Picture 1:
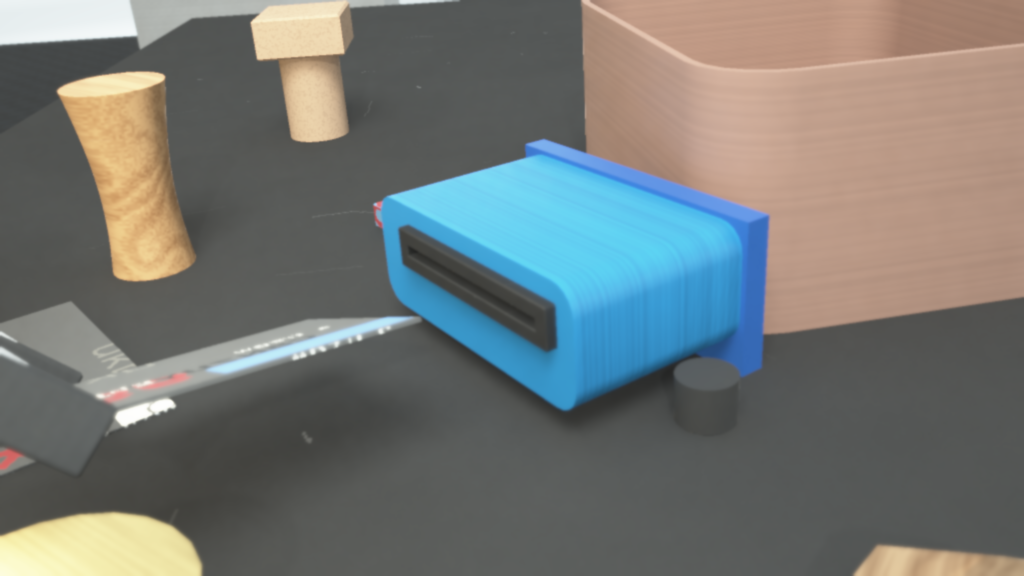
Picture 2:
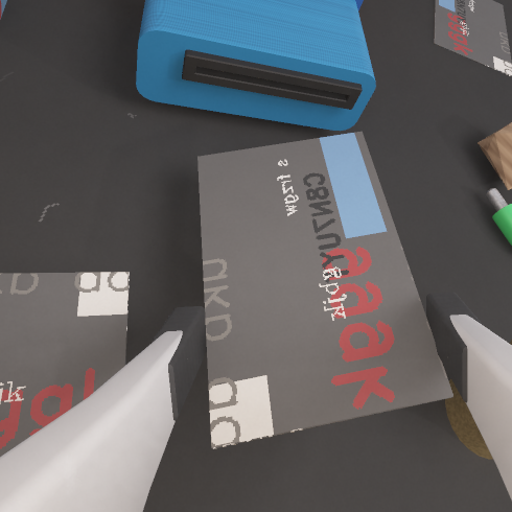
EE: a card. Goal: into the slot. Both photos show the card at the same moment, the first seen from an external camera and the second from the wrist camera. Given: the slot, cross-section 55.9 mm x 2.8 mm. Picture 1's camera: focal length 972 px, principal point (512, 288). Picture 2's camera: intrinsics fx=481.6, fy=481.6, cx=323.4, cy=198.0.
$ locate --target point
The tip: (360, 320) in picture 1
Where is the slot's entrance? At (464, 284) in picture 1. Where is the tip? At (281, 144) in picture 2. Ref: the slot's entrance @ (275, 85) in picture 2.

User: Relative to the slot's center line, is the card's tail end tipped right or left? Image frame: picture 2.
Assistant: Right
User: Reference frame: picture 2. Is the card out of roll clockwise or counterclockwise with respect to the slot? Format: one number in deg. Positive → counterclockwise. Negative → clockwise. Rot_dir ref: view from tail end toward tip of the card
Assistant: 20.1
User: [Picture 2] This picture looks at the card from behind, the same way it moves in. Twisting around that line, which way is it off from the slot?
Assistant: Counterclockwise.
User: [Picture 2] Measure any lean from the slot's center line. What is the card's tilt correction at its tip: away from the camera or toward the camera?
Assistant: The tip needs 3.6° toward the camera.
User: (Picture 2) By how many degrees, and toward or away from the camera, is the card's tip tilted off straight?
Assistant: 3.6 degrees, away from the camera.
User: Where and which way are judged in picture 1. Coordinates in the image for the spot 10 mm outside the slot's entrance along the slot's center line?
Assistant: (428, 296)
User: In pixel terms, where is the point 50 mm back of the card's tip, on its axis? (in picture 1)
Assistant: (135, 384)
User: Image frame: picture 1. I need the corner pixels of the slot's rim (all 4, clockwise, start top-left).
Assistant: (406, 245), (533, 319), (534, 330), (407, 255)
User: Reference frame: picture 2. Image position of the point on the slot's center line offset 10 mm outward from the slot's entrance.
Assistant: (277, 105)
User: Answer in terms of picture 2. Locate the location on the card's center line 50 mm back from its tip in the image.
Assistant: (307, 278)
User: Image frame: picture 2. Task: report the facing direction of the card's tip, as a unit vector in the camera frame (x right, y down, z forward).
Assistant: [-0.19, -0.78, 0.60]
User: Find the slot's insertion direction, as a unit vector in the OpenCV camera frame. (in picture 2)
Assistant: [-0.11, -0.82, 0.56]
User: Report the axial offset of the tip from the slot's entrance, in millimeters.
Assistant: 28 mm
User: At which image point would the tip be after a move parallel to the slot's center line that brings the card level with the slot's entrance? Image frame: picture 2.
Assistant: (276, 84)
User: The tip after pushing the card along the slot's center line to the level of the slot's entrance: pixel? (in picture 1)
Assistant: (465, 283)
